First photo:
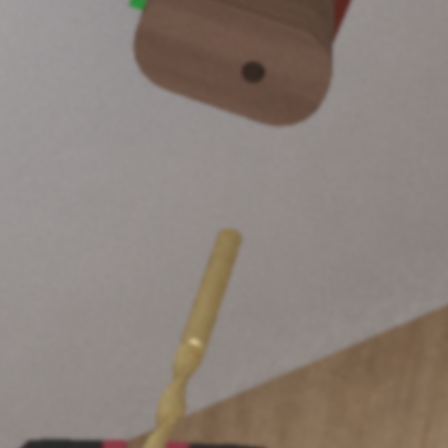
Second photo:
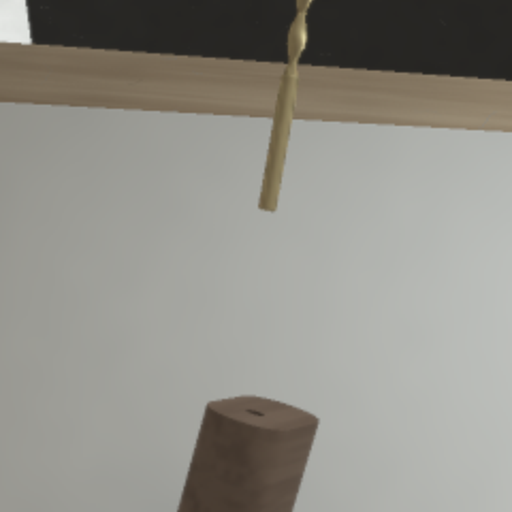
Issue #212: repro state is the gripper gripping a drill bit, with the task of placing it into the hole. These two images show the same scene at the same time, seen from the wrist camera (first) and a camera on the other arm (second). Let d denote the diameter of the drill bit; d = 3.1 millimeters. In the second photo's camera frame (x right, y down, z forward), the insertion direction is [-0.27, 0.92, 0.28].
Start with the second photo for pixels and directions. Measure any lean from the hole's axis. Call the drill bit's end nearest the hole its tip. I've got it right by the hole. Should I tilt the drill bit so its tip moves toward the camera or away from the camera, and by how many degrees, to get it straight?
Tip away from the camera, 7°

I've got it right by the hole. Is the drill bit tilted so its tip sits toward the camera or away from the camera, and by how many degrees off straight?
Tip toward the camera, 7°

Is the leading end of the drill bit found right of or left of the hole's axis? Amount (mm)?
7.2 mm left

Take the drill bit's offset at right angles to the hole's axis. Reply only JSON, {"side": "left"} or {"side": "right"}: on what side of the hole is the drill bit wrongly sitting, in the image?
{"side": "left"}

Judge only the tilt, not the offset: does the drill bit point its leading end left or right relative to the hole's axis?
Right

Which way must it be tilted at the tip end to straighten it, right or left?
left

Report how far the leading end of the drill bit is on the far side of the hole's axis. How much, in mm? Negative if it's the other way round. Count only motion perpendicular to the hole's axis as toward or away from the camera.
1.0

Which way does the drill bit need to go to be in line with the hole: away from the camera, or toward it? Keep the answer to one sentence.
It needs to go toward the camera.
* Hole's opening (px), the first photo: (253, 72)
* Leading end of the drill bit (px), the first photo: (230, 236)
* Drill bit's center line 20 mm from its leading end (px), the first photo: (194, 341)
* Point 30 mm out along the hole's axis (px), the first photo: (238, 172)
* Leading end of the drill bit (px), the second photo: (266, 210)
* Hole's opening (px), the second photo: (254, 412)
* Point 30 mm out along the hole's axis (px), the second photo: (303, 240)
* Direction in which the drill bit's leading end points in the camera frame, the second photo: [-0.18, 0.97, 0.16]
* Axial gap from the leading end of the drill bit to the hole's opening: 33.0 mm
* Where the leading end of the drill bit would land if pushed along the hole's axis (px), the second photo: (214, 400)
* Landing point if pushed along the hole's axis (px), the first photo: (246, 120)

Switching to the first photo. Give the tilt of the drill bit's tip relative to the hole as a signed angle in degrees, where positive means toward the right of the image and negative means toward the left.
+6°

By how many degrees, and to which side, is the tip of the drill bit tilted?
6° to the right
